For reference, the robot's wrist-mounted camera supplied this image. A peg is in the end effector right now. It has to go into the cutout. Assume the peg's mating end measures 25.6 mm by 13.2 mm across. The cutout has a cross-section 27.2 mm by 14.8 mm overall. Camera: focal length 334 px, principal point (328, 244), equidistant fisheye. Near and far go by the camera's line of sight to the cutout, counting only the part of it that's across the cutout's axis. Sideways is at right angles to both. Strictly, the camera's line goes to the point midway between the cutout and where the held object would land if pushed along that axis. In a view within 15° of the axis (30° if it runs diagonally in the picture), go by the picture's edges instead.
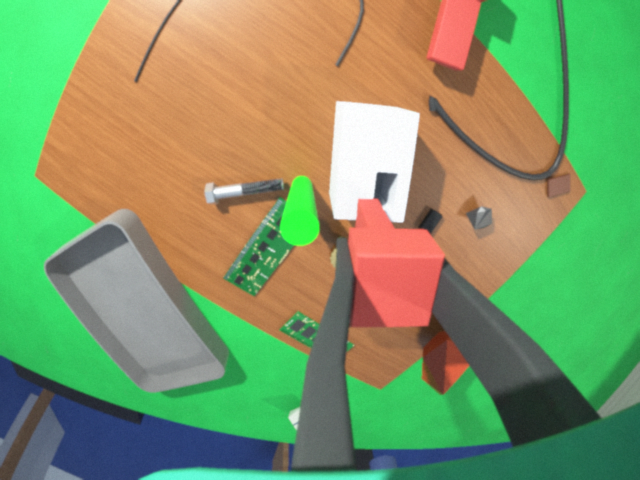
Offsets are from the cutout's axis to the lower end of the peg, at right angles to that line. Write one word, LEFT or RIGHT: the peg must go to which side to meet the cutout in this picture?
RIGHT

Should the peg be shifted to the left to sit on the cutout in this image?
No

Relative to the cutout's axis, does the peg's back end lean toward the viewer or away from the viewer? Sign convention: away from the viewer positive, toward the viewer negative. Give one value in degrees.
-2

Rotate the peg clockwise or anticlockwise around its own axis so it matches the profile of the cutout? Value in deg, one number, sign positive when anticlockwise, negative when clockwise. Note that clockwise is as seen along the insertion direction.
-2

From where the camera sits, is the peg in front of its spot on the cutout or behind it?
behind

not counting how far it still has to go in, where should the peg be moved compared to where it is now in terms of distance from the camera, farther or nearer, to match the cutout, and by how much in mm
nearer, 6.5 mm

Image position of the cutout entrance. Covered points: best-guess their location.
(385, 192)

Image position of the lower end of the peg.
(366, 216)

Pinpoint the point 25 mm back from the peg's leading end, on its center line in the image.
(372, 232)

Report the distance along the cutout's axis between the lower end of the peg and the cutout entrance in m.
0.0053 m

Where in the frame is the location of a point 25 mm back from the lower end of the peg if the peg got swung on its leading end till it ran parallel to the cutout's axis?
(373, 233)

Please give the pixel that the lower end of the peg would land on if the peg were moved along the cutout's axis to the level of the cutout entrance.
(364, 213)
